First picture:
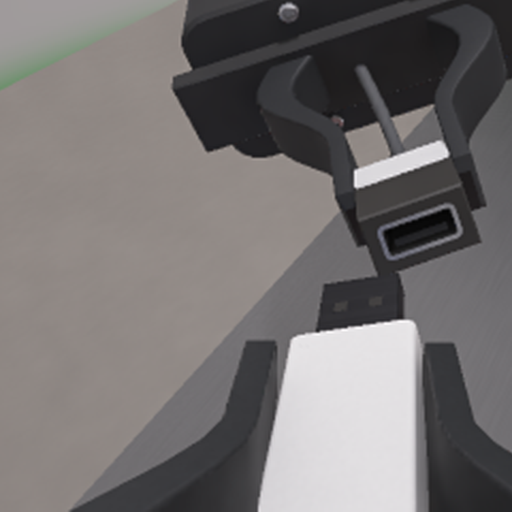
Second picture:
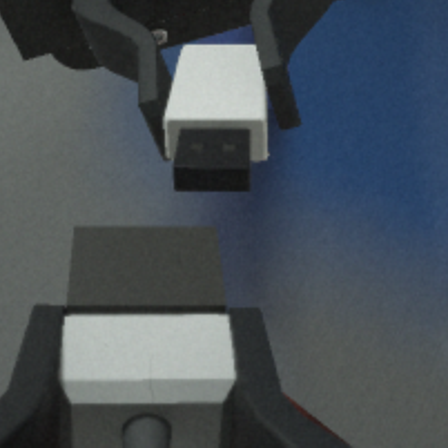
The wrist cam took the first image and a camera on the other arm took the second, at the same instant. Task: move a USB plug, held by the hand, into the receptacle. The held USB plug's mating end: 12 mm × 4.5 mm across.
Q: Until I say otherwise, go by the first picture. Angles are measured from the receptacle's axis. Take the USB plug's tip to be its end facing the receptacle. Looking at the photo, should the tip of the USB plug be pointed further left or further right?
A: It should be pointed further left.

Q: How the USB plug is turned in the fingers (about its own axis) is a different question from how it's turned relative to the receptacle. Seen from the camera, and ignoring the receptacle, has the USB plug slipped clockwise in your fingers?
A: No

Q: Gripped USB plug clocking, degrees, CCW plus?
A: +14°

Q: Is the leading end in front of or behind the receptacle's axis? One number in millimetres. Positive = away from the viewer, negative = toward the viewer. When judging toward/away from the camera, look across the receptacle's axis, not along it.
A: +0.5

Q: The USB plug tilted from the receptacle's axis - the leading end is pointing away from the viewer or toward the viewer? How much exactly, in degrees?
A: Toward, 9°

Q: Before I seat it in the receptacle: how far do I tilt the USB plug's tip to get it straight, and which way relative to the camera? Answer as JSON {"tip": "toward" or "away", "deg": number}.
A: {"tip": "away", "deg": 9}
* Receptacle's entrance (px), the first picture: (420, 231)
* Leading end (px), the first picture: (364, 289)
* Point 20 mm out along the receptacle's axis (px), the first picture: (436, 294)
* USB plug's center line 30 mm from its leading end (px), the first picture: (347, 471)
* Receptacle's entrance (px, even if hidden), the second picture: (144, 257)
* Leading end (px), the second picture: (211, 179)
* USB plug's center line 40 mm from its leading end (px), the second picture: (223, 70)
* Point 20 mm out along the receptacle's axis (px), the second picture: (143, 160)
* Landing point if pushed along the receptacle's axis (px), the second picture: (220, 250)
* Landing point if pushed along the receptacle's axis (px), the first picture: (360, 245)
